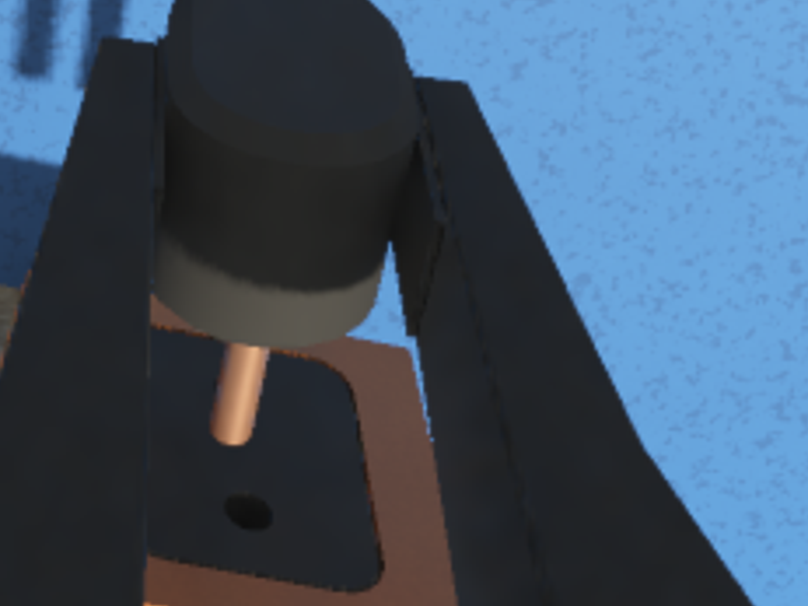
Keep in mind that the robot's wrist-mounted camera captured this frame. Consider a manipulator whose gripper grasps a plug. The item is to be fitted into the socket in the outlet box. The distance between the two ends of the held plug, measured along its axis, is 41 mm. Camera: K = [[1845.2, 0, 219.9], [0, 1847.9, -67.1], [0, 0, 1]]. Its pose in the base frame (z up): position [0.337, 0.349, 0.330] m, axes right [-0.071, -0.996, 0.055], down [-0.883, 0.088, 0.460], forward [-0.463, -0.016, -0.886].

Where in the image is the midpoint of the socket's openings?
(242, 448)

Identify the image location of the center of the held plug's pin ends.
(227, 371)

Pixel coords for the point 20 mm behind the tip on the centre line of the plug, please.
(258, 220)

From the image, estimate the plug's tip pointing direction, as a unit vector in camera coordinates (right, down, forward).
[-0.16, 0.88, 0.44]

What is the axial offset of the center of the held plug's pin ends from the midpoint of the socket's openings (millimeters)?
12

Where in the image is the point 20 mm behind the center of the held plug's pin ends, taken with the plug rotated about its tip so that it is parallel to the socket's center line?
(285, 224)

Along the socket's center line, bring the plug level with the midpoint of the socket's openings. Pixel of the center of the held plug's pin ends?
(195, 454)

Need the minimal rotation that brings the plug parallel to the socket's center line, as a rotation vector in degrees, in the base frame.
[0, 0, -8]

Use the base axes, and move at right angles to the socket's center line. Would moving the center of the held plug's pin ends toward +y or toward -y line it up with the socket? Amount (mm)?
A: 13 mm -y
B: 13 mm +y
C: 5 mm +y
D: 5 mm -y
D

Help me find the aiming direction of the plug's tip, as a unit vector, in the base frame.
[-0.97, 0.23, 0.00]

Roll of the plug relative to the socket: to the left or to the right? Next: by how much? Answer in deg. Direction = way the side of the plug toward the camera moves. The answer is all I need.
2° left

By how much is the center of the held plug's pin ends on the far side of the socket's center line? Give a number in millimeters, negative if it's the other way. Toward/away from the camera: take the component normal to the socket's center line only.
-4

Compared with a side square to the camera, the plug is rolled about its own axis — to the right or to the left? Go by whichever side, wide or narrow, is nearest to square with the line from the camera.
Right

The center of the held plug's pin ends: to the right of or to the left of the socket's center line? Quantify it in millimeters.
5 mm left

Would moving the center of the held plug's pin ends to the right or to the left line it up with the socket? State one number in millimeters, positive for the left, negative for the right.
-5

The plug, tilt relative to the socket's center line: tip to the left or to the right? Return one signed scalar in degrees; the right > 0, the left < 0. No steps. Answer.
8

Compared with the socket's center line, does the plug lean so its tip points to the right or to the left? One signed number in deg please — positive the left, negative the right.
-8

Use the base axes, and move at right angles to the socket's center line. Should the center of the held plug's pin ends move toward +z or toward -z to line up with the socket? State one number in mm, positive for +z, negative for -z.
-2

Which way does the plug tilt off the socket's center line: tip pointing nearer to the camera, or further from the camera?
Further

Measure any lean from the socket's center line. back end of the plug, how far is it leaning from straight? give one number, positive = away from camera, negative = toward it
-2°
